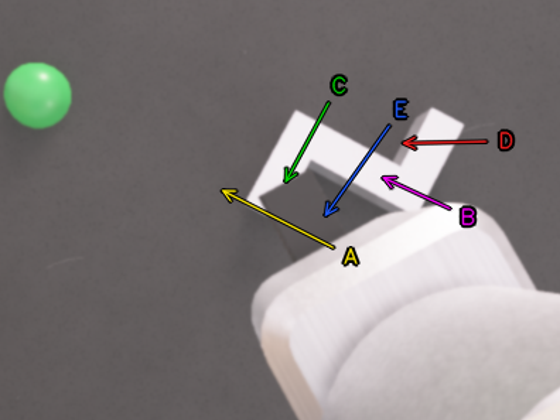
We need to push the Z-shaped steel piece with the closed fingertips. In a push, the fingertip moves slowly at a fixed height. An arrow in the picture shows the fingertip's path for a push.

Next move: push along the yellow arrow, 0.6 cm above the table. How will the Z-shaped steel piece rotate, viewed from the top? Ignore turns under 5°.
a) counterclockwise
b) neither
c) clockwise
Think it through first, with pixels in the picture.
The push goes from (333, 247) to (223, 190).
In the picture, it goes mostly left.
The center of mass is at (350, 166).
The push's line passes below the center of mass.
Pushing left, below the center of mass, turns it clockwise.
Answer: c
